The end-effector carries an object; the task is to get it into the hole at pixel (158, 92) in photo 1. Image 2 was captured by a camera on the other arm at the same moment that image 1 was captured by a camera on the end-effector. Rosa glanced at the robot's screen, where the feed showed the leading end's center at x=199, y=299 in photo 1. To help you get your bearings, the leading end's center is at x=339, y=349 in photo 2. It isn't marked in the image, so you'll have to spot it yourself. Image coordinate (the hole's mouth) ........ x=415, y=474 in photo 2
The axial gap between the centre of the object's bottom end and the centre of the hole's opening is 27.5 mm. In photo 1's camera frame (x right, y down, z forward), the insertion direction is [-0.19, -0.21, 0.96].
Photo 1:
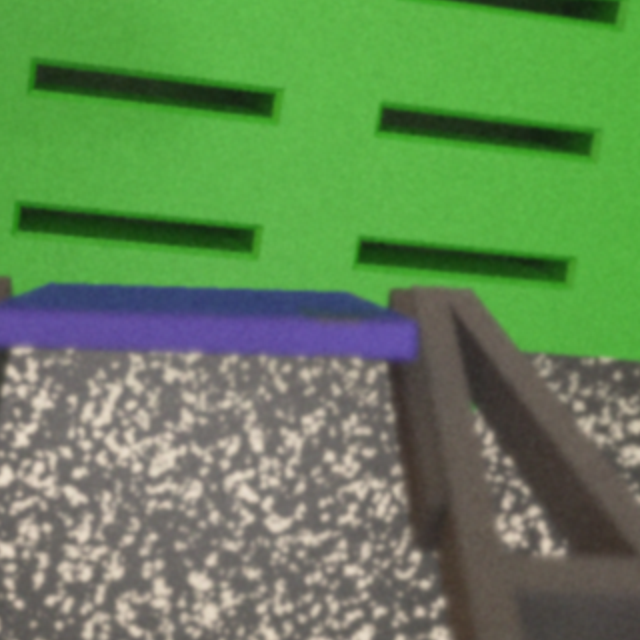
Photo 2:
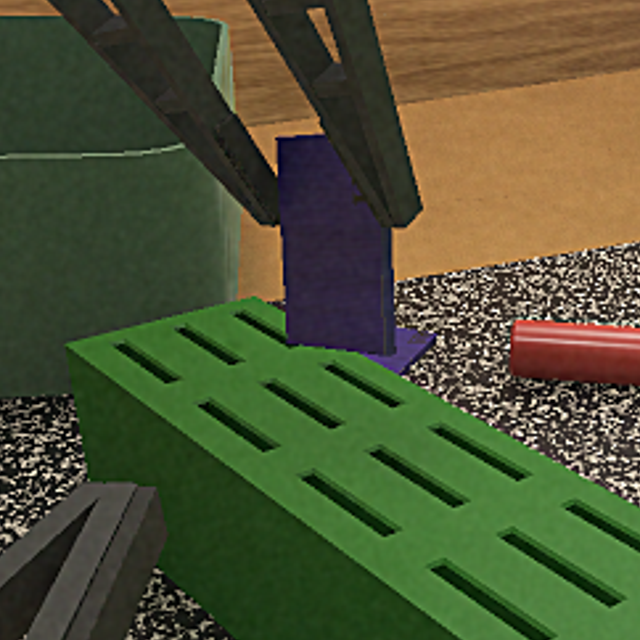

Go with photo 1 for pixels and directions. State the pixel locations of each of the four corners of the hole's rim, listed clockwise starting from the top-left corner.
x=36, y=64, x=277, y=94, x=273, y=119, x=33, y=90

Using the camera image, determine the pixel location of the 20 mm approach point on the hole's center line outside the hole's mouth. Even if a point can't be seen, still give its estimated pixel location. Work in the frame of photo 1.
x=201, y=112

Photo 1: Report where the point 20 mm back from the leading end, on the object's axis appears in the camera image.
x=198, y=318

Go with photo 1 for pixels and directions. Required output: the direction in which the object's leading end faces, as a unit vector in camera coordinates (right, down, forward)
[0.02, -0.02, 1.00]

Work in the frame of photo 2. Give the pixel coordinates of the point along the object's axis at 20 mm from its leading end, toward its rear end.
x=333, y=216

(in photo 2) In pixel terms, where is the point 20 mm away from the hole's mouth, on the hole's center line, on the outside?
x=413, y=369

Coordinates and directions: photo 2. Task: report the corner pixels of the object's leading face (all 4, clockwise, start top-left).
x=286, y=343, x=297, y=342, x=396, y=354, x=385, y=356

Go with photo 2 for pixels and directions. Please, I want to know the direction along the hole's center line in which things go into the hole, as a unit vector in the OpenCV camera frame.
[-0.03, 0.87, 0.49]

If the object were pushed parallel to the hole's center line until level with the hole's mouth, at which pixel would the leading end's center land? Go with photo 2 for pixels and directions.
x=347, y=502

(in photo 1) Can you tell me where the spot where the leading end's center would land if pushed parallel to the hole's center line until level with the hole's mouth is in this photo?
x=141, y=233

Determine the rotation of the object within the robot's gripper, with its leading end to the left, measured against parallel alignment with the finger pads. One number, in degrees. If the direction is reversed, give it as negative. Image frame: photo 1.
0.0

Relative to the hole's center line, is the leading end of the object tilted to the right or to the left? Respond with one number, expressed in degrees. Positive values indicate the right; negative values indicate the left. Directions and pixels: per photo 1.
12.2

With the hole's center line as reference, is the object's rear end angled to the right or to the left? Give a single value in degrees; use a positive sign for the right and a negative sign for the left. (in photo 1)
-12.2

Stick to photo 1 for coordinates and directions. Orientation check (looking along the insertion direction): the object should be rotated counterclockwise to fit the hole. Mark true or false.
False

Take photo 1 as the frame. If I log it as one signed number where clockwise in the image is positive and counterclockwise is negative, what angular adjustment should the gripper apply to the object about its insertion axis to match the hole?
5.2°

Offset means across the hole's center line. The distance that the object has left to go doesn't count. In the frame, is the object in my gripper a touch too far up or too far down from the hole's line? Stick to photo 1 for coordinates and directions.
down

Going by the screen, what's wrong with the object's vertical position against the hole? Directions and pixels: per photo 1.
It's low

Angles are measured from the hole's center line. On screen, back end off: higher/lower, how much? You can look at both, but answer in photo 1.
Higher, 11.0°

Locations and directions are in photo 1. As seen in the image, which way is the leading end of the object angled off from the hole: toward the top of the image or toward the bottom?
bottom

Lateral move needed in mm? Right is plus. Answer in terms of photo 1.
2 mm

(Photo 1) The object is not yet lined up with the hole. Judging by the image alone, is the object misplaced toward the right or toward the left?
Toward the left

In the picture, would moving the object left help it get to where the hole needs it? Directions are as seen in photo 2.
No
